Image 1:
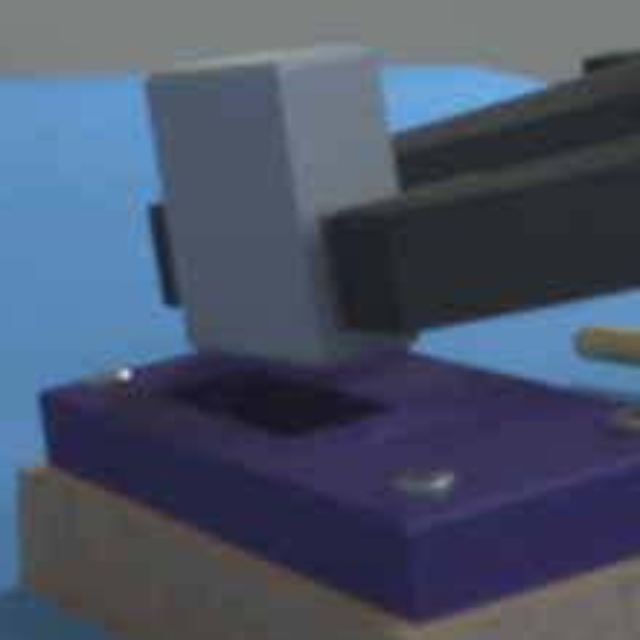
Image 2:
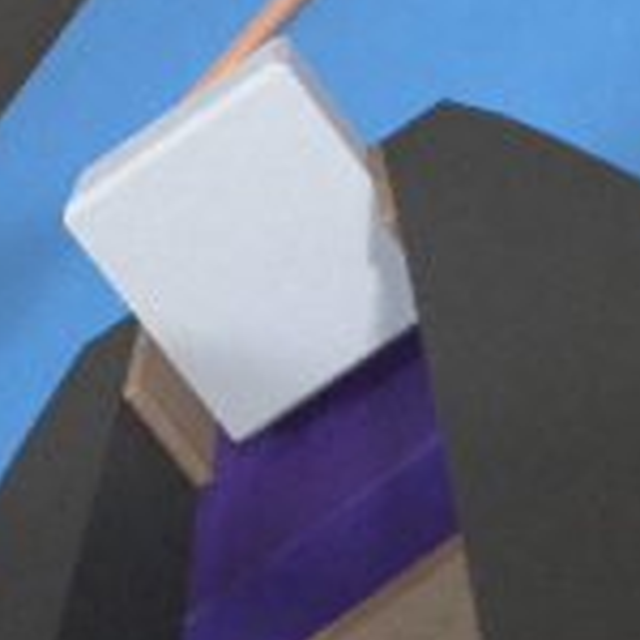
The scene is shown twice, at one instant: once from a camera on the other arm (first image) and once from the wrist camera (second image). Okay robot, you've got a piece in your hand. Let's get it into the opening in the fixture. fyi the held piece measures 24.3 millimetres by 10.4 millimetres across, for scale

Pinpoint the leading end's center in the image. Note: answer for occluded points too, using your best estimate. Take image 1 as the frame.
(300, 350)
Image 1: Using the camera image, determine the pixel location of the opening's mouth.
(269, 400)
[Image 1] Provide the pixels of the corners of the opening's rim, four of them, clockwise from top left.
(150, 393), (253, 366), (400, 408), (288, 439)
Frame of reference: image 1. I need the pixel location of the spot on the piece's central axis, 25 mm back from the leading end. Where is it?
(257, 85)
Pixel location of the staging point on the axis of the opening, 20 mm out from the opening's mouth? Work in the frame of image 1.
(242, 190)
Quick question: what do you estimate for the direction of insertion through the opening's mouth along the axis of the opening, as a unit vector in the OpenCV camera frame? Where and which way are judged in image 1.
[0.16, 0.97, 0.19]
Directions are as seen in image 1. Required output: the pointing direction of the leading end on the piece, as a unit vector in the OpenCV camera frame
[0.18, 0.97, 0.13]
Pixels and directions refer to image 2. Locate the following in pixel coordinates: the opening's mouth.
(373, 357)
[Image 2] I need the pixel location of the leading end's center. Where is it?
(347, 347)
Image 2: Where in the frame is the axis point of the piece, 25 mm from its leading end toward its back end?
(190, 140)
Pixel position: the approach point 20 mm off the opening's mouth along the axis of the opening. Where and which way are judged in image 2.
(243, 205)
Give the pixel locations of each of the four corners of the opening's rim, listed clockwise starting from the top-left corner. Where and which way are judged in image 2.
(272, 400), (469, 253), (486, 308), (269, 467)
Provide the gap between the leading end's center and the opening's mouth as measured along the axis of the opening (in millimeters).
4.0 mm
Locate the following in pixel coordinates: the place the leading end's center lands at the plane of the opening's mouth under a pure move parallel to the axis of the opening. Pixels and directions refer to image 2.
(373, 378)
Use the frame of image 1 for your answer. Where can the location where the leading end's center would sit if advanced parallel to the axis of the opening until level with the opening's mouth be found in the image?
(305, 391)
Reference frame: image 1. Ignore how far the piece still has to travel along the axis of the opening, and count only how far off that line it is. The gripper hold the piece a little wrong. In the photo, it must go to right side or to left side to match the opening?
Left side
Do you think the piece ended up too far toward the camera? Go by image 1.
No
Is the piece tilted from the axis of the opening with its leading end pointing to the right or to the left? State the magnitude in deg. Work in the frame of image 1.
right, 2°
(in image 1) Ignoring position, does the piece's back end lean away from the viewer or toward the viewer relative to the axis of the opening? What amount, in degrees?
away, 3°
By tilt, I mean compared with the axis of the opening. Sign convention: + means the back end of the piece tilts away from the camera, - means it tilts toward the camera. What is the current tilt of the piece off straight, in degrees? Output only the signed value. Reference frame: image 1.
+3
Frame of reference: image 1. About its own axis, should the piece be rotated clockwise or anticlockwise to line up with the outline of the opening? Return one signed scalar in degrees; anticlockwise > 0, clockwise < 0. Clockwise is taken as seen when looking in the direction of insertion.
-1
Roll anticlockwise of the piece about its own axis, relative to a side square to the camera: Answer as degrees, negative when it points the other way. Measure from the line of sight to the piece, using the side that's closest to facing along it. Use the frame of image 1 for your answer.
31
